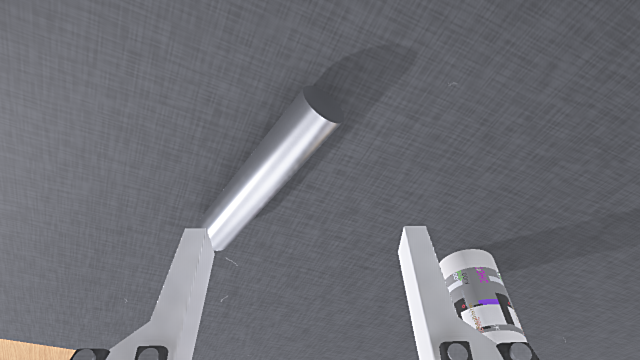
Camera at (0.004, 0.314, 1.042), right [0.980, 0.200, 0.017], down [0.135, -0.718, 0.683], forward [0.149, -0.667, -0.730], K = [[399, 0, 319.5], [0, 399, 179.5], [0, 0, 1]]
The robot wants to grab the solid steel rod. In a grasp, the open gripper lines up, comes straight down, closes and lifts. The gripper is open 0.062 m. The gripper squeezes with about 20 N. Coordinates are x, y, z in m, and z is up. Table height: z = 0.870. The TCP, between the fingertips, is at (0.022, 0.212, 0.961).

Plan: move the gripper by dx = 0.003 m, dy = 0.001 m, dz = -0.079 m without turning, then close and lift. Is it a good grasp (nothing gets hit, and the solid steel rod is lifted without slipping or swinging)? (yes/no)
no

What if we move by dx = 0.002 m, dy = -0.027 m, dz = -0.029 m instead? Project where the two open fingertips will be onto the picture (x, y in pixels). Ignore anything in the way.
(226, 228) and (372, 227)

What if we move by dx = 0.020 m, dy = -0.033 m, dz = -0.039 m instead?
(269, 223) and (403, 221)

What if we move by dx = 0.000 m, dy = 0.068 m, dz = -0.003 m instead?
(219, 37) and (502, 37)
